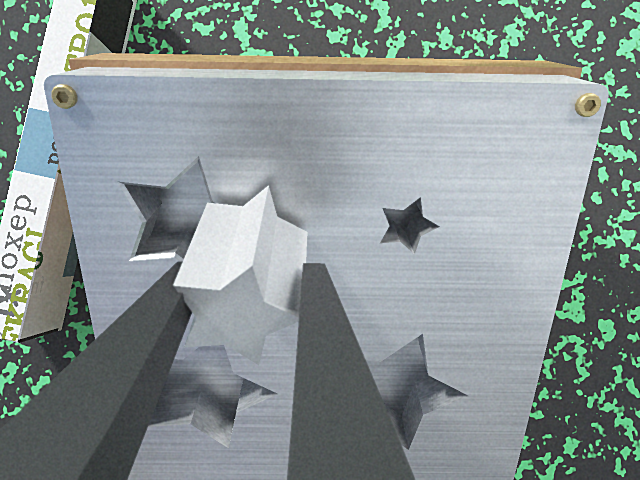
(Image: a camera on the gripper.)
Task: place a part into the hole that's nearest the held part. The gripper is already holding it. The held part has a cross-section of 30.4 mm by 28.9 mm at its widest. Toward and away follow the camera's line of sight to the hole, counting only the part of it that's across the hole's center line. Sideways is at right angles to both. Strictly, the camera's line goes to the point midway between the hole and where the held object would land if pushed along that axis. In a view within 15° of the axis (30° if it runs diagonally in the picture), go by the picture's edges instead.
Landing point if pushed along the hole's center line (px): [255, 227]
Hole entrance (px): [182, 223]
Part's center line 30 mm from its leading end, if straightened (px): [239, 279]
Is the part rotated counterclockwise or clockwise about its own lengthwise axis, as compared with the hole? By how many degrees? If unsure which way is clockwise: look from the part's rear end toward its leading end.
0°
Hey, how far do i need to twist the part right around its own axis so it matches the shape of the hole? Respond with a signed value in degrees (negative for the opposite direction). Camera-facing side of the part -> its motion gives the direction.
0
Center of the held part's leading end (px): [253, 231]
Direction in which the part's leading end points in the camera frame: [0.00, -0.53, 0.85]
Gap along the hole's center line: 3 mm
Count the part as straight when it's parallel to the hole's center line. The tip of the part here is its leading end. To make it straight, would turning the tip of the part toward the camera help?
No
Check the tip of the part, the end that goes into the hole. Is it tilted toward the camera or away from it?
Toward the camera
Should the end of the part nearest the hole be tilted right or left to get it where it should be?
right
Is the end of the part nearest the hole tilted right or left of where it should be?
left
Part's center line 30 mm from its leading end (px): [240, 293]
